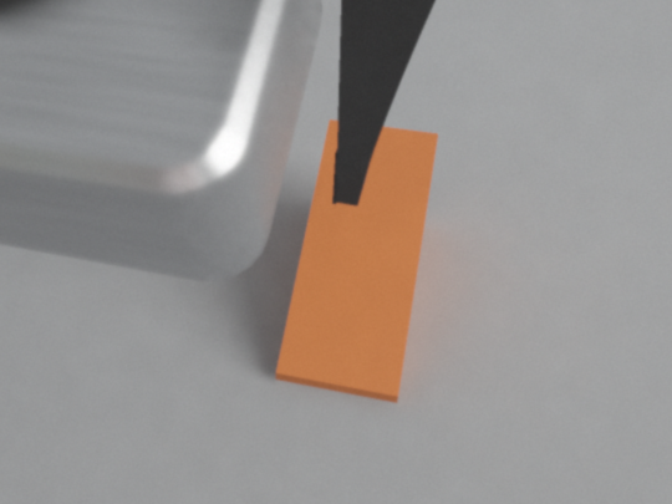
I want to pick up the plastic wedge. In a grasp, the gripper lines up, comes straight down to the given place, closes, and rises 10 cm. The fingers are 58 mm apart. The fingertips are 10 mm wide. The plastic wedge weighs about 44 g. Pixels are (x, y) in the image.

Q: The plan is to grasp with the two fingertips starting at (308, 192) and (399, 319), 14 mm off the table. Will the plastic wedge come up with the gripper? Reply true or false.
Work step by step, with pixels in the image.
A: Way in: a finger hits the plastic wedge at (325, 138).
Answer: false
